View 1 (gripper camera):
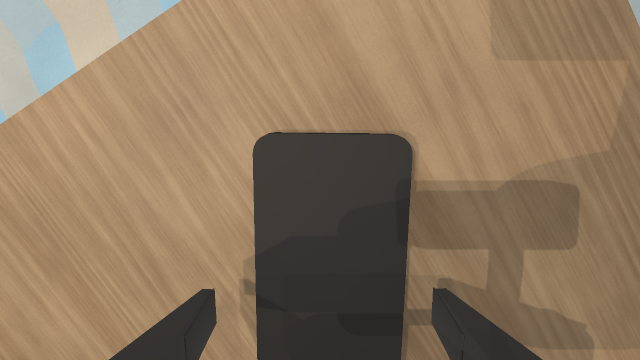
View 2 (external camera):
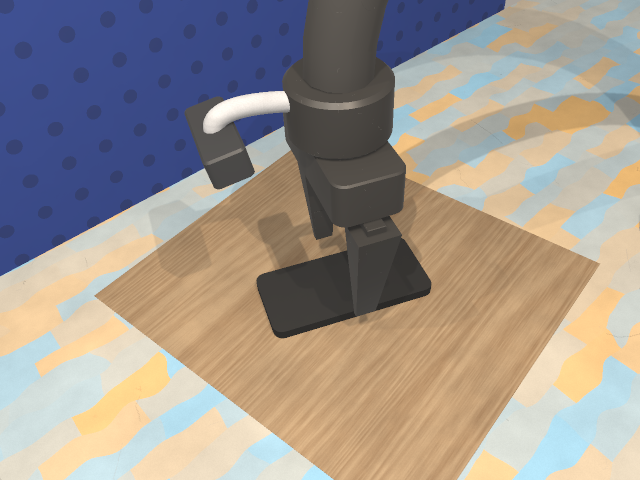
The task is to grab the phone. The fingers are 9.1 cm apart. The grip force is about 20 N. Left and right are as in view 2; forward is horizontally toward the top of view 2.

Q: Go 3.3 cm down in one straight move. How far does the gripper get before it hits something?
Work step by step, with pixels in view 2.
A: Path of the gripper's tip: [342, 272] to [343, 296]
Height above the table: 2.4 cm to -0.9 cm
After 2.5 cm, a finger hits the table at [354, 332].
Answer: About 2.5 cm
